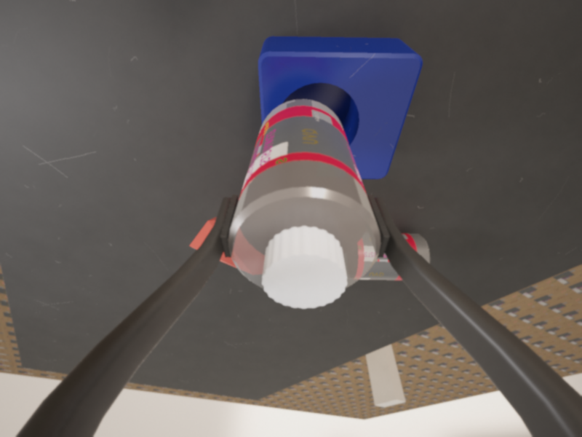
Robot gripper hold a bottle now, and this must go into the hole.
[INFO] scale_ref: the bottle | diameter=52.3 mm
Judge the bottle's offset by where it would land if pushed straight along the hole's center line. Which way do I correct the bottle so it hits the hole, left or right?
right
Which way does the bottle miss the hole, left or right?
left
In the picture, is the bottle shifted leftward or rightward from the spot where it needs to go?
It's shifted leftward.
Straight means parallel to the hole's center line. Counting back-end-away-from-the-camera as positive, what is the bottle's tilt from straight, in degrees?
-7 degrees
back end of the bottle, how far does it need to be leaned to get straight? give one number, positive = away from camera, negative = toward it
+7°
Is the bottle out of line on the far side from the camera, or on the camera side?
On the camera side, 1.7 mm.
